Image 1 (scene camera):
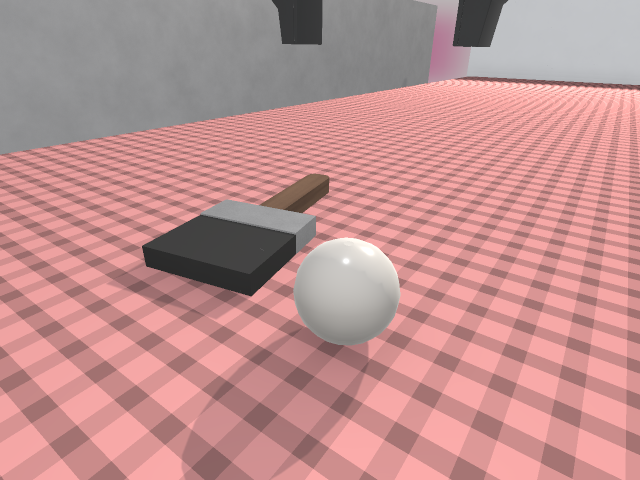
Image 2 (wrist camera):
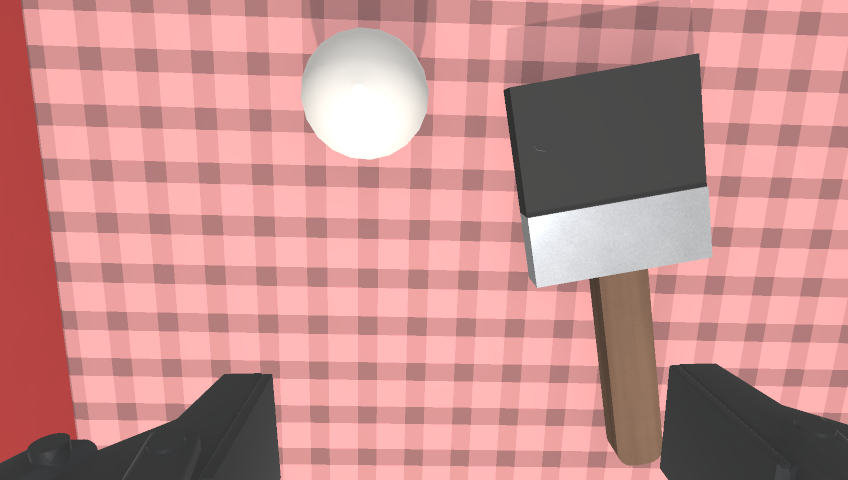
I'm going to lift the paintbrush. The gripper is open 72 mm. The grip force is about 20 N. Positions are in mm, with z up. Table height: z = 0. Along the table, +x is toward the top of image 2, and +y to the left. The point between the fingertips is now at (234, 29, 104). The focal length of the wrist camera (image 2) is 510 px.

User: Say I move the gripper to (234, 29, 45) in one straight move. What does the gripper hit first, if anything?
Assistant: Nothing

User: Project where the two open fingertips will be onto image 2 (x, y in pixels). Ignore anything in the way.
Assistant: (328, 314) and (569, 309)

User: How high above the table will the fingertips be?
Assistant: 45 mm

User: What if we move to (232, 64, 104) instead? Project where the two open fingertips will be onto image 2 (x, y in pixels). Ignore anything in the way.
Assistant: (84, 438) and (474, 429)

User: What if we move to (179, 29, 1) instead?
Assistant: (351, 406) and (529, 402)
